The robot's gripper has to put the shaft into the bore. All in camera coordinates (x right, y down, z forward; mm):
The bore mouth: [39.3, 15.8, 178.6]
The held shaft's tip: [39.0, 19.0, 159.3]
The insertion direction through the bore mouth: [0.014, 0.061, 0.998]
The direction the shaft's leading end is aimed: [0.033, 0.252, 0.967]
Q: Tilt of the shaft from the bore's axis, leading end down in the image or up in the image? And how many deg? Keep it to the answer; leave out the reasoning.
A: down, 11°

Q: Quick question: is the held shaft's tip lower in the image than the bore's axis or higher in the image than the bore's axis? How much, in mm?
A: lower, 4.4 mm

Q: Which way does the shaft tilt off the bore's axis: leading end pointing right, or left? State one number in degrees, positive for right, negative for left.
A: 1
